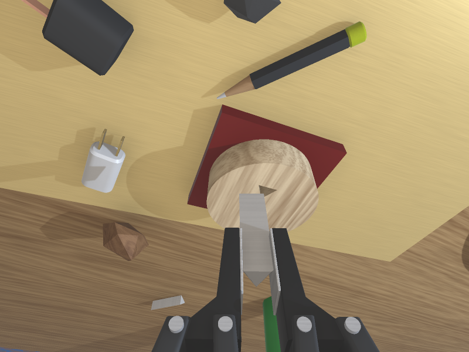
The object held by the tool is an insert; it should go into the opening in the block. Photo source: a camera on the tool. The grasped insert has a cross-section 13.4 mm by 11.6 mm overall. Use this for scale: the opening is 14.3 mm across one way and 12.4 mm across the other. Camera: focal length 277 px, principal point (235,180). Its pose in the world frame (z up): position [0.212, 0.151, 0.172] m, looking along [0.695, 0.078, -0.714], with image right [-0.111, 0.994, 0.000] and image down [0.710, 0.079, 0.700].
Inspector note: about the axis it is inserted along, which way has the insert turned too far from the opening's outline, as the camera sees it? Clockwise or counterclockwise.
counterclockwise
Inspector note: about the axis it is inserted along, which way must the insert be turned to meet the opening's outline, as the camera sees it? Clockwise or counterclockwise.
clockwise
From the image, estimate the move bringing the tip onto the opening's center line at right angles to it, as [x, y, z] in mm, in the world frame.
[27.2, 15.9, 0.0]
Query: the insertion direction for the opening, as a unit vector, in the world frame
[0.00, 0.00, -1.00]
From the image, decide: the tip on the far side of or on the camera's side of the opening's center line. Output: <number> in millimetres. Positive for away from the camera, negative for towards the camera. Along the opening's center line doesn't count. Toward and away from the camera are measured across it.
-30.1
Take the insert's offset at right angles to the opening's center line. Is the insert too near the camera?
Yes
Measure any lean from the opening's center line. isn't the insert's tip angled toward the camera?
no
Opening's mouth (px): (265,191)
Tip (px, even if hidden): (251,198)
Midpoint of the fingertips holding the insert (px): (254,241)
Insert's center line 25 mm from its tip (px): (253,230)
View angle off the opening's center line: 47°
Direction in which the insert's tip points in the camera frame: [0.00, -0.56, 0.83]
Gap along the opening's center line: 32.6 mm
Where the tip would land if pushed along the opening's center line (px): (248,160)
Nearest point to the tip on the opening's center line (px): (269,229)
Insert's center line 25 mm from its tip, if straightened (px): (253,236)
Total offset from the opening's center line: 31.5 mm
